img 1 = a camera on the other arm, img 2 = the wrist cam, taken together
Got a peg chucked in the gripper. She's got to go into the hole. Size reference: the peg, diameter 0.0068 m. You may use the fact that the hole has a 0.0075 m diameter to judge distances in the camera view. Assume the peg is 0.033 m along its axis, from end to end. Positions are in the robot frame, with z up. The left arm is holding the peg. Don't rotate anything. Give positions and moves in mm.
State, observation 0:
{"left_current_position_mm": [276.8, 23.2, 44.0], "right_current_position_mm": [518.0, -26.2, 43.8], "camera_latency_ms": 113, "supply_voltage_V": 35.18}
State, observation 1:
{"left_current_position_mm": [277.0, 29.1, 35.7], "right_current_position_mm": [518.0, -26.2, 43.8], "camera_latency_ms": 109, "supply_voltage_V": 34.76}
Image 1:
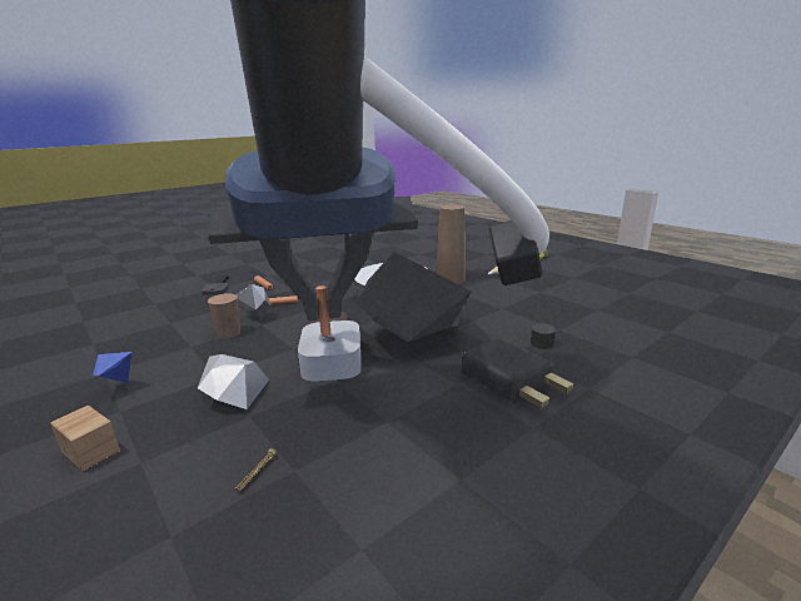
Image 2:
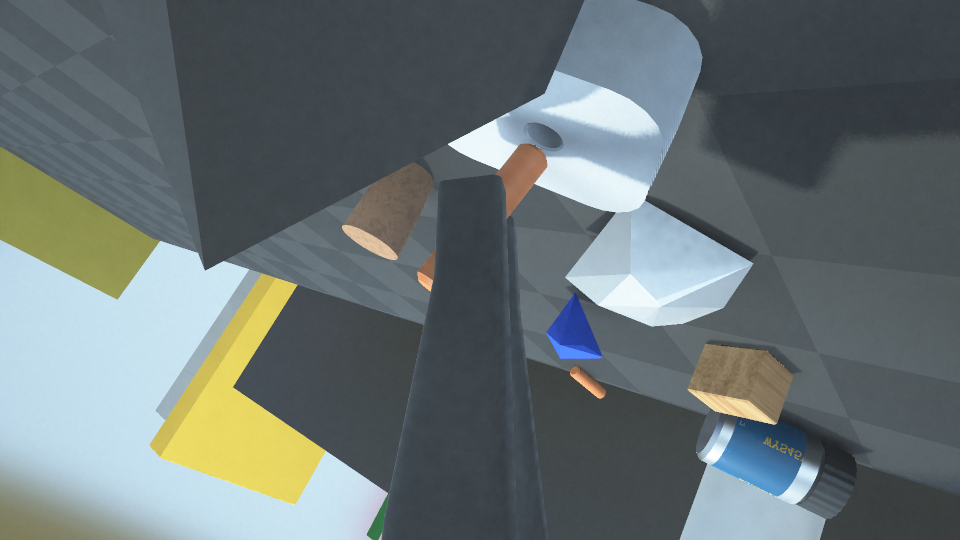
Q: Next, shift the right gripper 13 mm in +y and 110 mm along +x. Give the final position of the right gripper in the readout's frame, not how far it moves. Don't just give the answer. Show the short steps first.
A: Now at [518.0, -26.2, 43.8]
Move by [110.0, 13.0, 0.0]
x: 518.0 + 110.0 = 628.0
y: -26.2 + 13.0 = -13.2
z: 43.8 + 0.0 = 43.8
Answer: [628.0, -13.2, 43.8]
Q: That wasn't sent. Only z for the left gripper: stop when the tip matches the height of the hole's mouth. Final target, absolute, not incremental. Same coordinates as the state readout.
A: [277.0, 29.1, 33.1]
